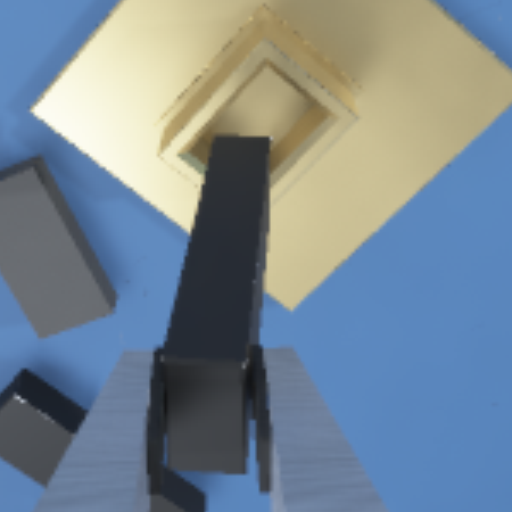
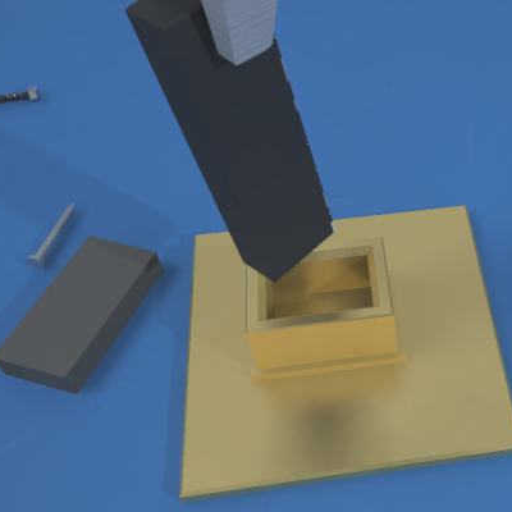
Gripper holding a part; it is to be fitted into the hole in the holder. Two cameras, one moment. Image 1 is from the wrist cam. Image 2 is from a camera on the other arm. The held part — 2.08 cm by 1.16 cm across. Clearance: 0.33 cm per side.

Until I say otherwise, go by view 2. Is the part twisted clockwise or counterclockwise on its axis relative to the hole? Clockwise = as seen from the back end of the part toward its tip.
Counterclockwise
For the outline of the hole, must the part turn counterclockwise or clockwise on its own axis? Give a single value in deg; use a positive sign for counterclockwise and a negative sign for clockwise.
-41.2
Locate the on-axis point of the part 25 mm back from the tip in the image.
(261, 172)
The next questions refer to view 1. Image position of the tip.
(242, 178)
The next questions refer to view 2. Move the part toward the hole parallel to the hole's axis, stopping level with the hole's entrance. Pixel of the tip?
(299, 284)
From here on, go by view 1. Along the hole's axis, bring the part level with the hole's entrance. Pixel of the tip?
(243, 151)
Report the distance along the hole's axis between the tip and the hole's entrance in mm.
14 mm
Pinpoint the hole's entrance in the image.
(256, 137)
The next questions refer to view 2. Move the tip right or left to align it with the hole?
Right
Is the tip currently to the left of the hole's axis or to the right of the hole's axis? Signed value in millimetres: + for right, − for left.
-5
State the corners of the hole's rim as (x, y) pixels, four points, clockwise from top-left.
(264, 262), (366, 250), (372, 302), (265, 315)
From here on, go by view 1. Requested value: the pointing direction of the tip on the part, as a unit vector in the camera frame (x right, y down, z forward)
[0.11, -0.42, 0.90]
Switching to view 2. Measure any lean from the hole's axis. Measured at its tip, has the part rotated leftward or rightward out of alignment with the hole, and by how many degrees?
Rightward, 5.4°
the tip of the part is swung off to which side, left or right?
right
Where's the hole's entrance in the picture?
(317, 281)
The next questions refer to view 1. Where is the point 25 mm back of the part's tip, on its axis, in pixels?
(232, 244)
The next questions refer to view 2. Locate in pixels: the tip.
(290, 247)
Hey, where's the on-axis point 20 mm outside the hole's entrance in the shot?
(306, 228)
